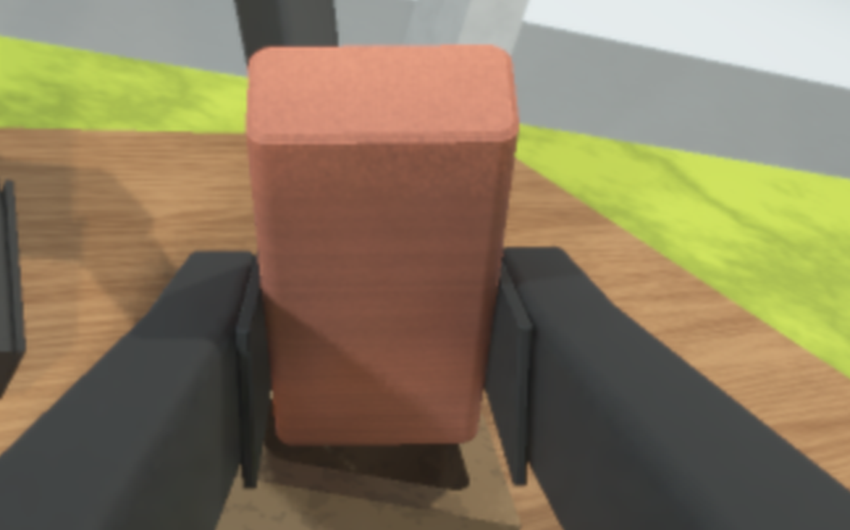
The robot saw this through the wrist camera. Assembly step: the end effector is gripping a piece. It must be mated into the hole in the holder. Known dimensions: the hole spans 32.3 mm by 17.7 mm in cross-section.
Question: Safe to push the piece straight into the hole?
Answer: Not yet. Tilt the piece's rear end 10° right and 29° away from the camera, pivoting on its leading end. Move the piece 0.9 mm toward the camera. Then guide it straight in.
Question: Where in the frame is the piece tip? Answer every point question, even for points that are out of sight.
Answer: (376,403)
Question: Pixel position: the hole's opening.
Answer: (365,442)
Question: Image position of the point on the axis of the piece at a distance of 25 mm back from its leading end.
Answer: (378,302)
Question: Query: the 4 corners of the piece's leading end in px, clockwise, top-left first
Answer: (283,366), (467,364), (473,441), (281,443)
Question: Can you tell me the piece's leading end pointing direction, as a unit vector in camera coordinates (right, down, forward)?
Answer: [0.01, 0.59, 0.81]
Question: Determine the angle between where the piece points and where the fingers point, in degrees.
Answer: 54
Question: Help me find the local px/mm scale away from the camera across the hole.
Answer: 3.4
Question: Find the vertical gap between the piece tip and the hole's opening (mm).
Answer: 6.7
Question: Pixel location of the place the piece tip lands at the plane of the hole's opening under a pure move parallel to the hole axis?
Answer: (364,439)
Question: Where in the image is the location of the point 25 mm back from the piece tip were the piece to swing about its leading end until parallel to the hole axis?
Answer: (424,258)
